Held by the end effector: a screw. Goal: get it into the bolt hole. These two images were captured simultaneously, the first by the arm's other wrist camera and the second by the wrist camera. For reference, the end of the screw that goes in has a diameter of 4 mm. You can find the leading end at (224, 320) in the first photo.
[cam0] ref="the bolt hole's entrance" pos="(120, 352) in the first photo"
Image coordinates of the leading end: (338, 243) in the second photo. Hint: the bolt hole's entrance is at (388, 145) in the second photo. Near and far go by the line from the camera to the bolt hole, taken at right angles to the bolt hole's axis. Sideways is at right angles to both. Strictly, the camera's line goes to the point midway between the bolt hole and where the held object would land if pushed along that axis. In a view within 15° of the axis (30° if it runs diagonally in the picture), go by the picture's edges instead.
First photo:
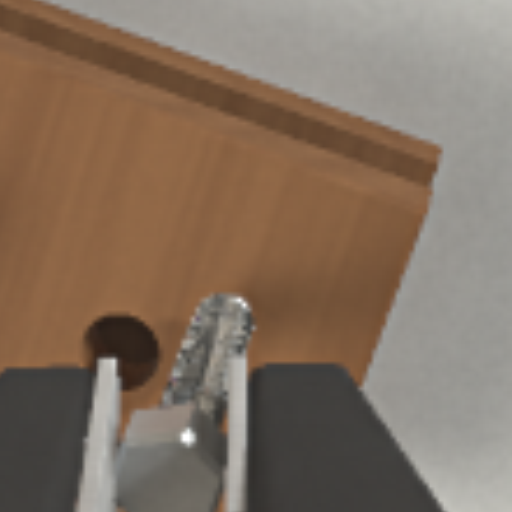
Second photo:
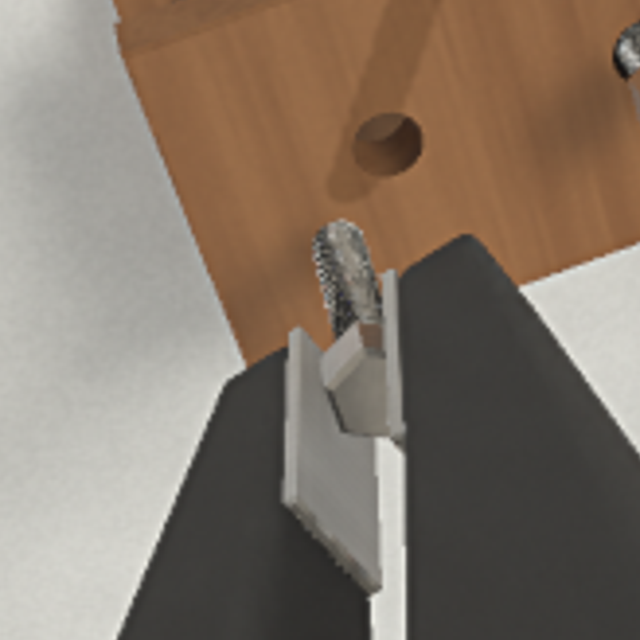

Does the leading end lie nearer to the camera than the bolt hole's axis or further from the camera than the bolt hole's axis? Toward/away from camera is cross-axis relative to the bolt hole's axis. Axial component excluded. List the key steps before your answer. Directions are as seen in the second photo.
The second photo: leading end at (338, 243), bolt hole at (388, 145)
The first photo: leading end at (224, 320), bolt hole at (120, 352)
Let g be the gap along the axis, d the offset away from the second photo's camera, and s the offset to the right in the second photo
s ≈ -6.2 mm
In the second photo it looks 5.1 mm out along the axis: 0.51 g + 0.86 d + 0.04 s = 5.1
In the first photo it looks -5.3 mm out along the axis: 0.36 g - 0.9 d + 0.24 s = -5.3
Solving: g = 2.0 mm, d = 5.0 mm
Final answer: further
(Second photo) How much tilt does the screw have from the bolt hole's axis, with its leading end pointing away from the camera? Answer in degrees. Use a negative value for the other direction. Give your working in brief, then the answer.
If it were straight, the screw would be seen about 33° from end-on
It's seen about 26° from end-on
Its rear end leans 33 - 26 = 7° nearer to the camera, so its leading end points further from the camera
Final answer: +7
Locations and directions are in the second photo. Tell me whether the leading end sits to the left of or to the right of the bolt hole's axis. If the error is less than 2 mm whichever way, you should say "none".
left
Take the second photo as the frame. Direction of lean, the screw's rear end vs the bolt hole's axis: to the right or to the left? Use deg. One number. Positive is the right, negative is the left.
-2
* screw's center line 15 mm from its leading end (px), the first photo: (187, 425)
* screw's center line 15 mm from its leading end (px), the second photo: (364, 340)
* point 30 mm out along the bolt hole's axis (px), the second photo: (496, 379)
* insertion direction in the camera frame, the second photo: [-0.19, -0.45, 0.87]
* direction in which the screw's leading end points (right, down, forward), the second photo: [-0.12, -0.37, 0.92]
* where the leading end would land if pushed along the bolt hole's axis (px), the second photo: (333, 230)
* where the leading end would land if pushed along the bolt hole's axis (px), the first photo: (228, 311)
